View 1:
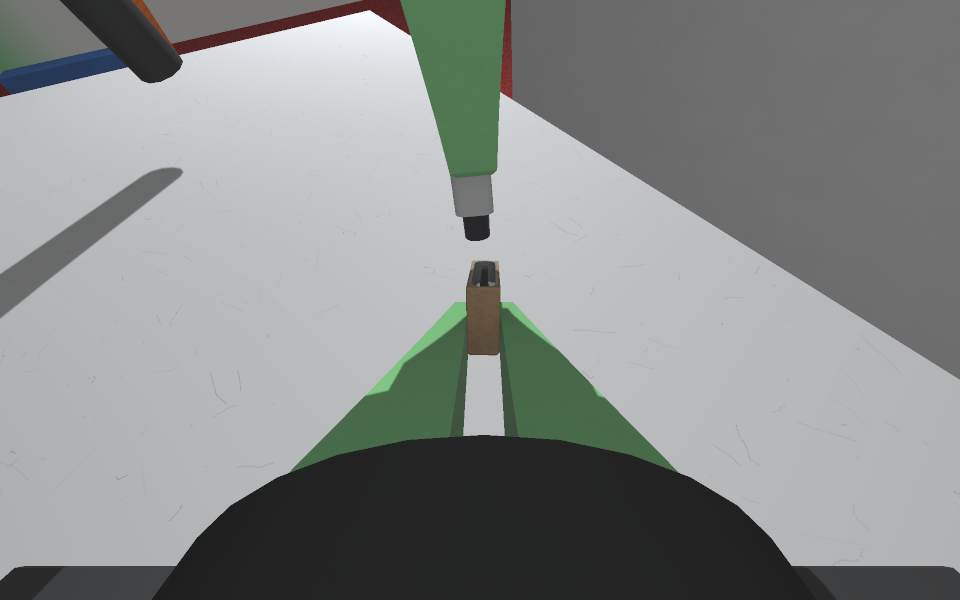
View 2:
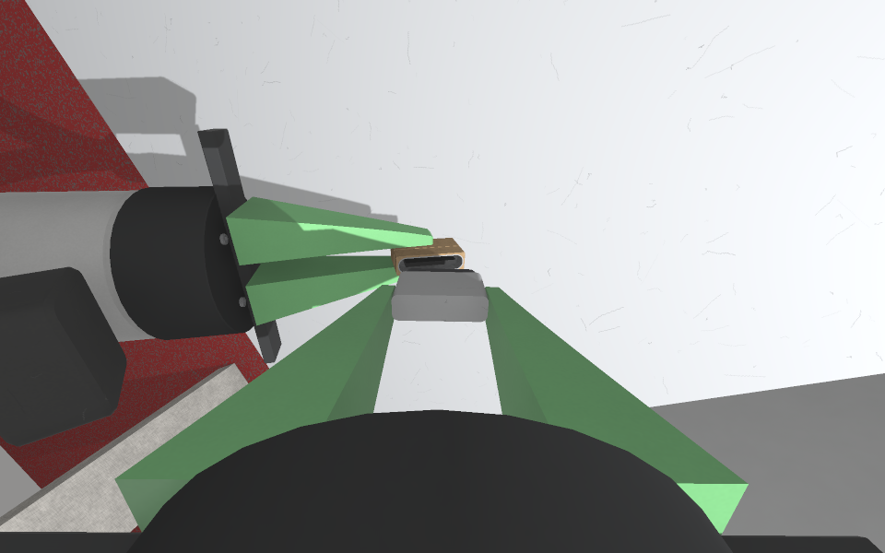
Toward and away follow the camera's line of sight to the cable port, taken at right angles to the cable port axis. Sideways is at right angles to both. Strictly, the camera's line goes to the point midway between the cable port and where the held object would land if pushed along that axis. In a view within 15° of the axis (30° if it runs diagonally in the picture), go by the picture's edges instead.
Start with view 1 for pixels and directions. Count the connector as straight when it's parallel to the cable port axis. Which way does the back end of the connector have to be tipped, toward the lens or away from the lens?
Away from the lens

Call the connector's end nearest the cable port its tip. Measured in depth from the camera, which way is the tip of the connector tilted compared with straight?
Away from the camera

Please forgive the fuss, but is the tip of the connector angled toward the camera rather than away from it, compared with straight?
No

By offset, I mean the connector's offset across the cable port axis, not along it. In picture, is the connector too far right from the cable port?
No

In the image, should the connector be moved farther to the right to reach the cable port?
Yes

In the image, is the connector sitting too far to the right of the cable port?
No

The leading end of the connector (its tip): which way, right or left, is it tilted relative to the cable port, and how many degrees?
Right, 5°

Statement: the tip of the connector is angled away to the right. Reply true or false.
true

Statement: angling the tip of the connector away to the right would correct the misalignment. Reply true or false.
false
